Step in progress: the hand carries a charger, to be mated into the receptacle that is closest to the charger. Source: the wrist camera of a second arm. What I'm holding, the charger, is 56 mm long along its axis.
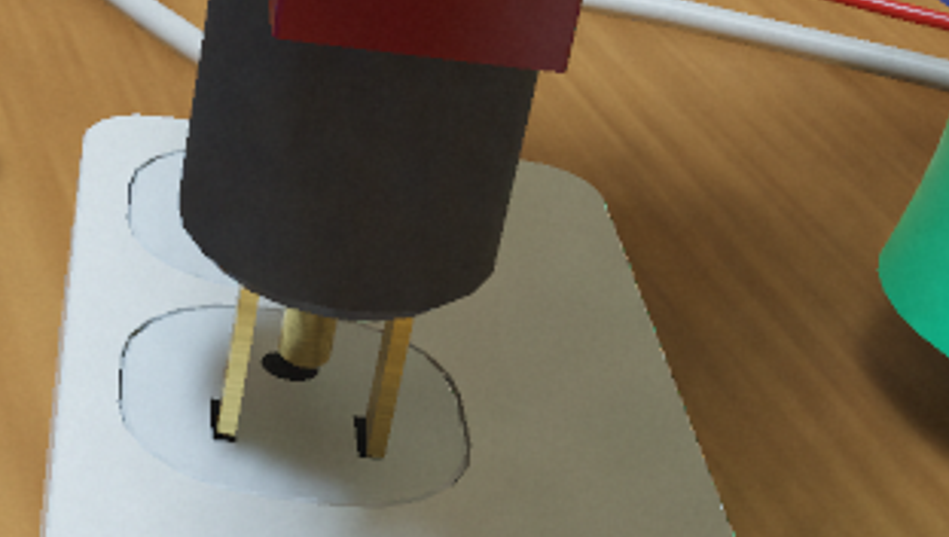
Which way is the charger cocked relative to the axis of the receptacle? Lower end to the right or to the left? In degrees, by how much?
0.8° left
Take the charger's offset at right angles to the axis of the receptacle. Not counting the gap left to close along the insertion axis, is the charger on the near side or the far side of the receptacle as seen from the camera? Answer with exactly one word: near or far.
near
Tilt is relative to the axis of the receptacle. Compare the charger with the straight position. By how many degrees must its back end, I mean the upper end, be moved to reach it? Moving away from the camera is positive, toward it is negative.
+4.1°
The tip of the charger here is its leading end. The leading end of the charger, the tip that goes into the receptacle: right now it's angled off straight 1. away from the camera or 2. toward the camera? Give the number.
1
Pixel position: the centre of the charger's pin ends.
[302, 393]
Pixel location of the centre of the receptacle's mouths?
[292, 398]
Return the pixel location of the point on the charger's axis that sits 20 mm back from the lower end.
[339, 195]
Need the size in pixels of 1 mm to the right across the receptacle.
11.3
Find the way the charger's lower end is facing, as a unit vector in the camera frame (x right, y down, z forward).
[-0.13, 0.89, 0.45]
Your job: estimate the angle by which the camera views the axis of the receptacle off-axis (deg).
60.4
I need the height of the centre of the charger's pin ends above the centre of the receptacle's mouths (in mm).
2.4
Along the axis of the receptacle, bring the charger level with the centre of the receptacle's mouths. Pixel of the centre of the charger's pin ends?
[298, 417]
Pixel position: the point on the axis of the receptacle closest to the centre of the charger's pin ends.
[296, 375]
